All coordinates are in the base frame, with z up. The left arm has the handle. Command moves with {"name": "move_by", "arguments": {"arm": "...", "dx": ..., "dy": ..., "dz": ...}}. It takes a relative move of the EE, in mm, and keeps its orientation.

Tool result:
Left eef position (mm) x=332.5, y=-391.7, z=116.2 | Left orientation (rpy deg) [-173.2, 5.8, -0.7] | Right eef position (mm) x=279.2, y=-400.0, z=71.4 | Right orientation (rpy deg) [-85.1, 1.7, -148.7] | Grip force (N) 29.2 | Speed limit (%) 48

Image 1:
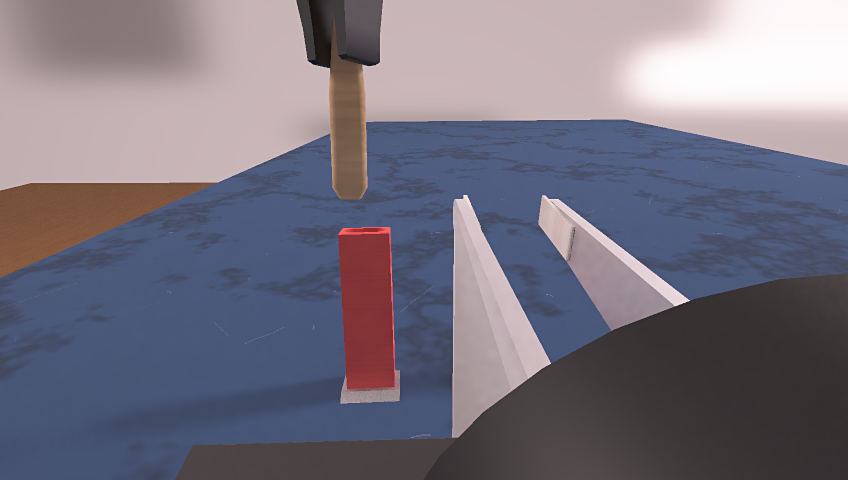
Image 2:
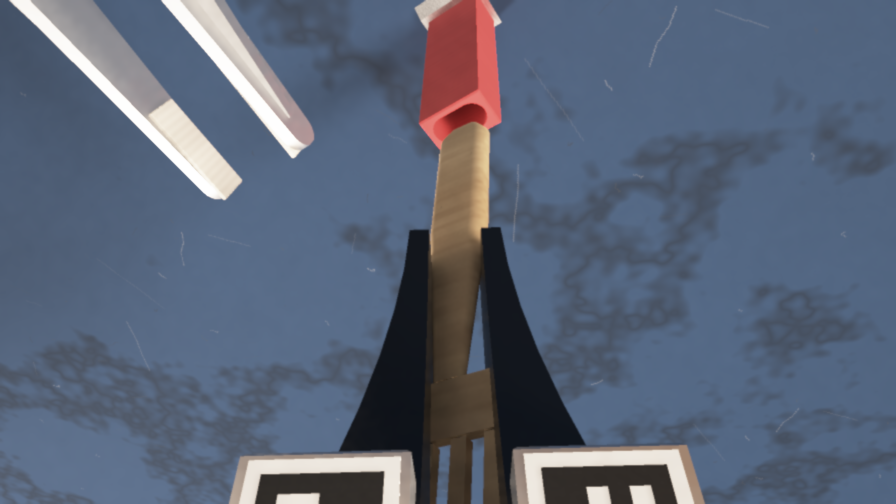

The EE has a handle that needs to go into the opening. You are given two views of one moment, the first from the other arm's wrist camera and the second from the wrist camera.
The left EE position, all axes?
x=332.5, y=-391.7, z=116.2
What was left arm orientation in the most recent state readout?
[-173.2, 5.8, -0.7]
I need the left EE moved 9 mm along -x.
{"name": "move_by", "arguments": {"arm": "left", "dx": -9.0, "dy": 0.0, "dz": 0.0}}
